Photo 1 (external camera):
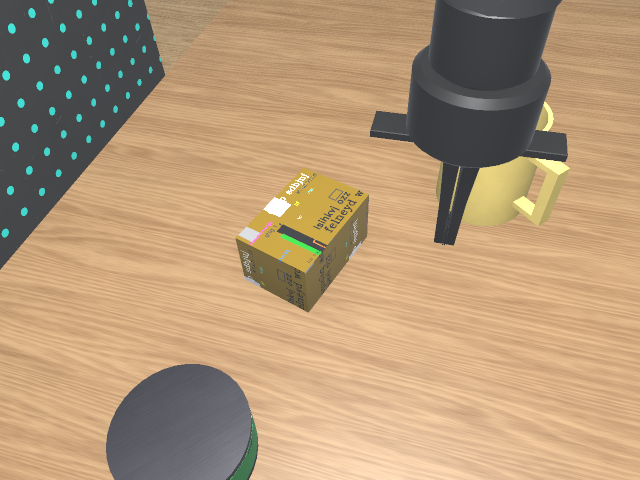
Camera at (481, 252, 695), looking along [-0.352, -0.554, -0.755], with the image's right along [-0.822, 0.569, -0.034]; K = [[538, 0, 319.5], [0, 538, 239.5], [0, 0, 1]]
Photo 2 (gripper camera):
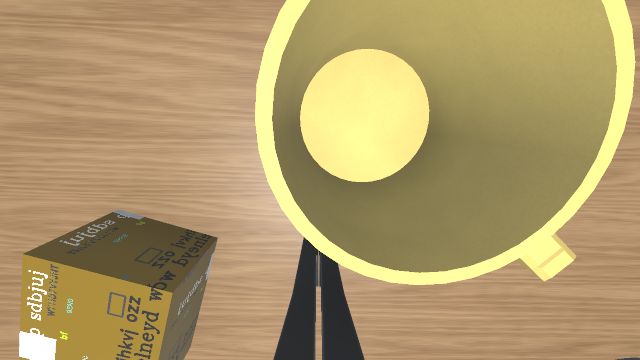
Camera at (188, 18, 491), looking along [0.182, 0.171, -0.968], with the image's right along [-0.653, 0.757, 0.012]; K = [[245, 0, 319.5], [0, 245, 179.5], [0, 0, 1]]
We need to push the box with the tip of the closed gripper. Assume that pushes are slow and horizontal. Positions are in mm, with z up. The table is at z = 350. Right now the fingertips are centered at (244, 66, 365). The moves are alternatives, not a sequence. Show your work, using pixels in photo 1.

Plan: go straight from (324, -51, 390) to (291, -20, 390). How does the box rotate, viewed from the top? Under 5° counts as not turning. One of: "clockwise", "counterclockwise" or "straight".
Center of mass: (306, 237)
Path: (280, 175) to (334, 179)
Looking along the push, its line passes 53 mm left of the center of mass.
Pushing on the left turns it clockwise.
Answer: clockwise

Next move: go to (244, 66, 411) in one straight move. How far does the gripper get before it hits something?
Path of the gripper's tip: (444, 237) to (453, 196)
Height above the table: 15 mm to 61 mm
Nothing is in the way.
Answer: All the way
